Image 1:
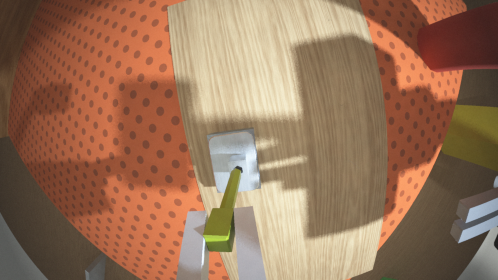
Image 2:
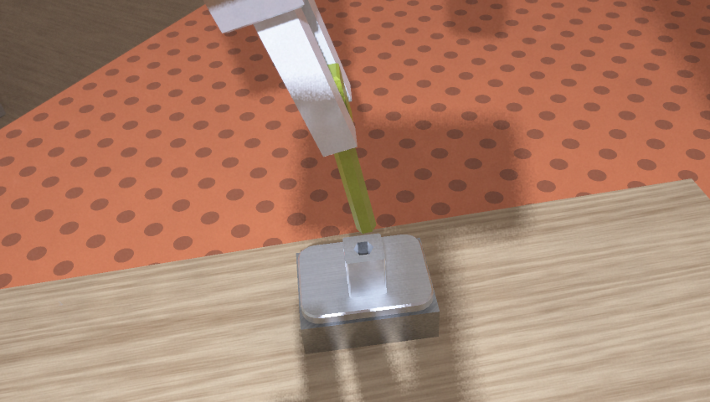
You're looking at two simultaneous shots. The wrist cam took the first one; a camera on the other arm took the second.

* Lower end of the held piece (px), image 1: (236, 173)
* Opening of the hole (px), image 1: (238, 170)
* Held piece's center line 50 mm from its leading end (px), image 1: (225, 214)
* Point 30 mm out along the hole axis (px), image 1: (234, 183)
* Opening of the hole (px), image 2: (363, 248)
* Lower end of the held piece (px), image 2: (366, 226)
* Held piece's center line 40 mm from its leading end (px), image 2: (344, 150)
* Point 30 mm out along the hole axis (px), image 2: (359, 196)
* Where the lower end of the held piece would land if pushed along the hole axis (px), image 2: (368, 247)
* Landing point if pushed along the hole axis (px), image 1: (237, 168)

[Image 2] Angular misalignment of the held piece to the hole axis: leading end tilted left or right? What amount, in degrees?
Right, 9 deg

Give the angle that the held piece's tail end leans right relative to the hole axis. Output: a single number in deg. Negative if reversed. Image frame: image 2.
-9

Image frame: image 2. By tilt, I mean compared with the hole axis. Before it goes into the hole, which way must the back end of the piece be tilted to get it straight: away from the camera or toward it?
The back end must be tilted 3° toward the camera.

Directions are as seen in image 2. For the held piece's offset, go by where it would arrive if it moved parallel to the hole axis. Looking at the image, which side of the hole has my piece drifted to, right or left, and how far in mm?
Right, 1.9 mm

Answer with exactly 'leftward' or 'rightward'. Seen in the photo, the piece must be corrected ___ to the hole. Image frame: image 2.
leftward

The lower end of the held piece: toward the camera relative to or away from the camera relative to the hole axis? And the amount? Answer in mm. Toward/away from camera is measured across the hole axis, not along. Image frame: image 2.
Away, 0.2 mm
